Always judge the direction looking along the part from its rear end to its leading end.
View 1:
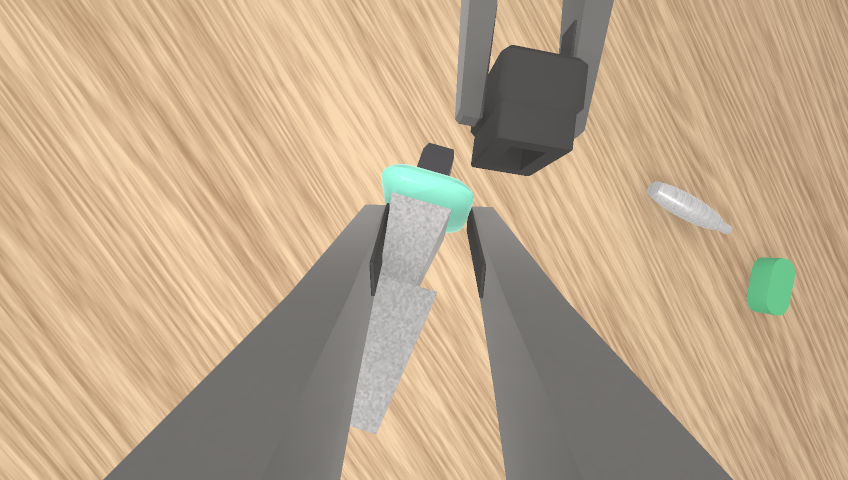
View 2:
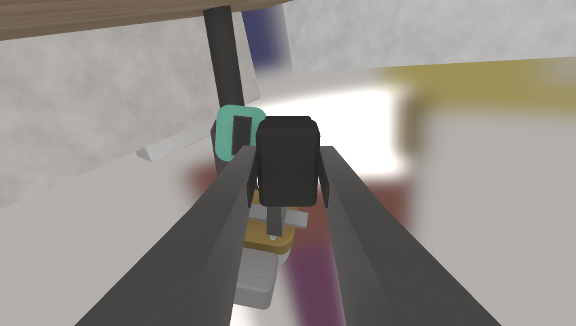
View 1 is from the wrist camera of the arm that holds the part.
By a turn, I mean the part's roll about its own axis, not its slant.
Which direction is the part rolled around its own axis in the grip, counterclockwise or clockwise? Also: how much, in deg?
clockwise, 2.5 deg
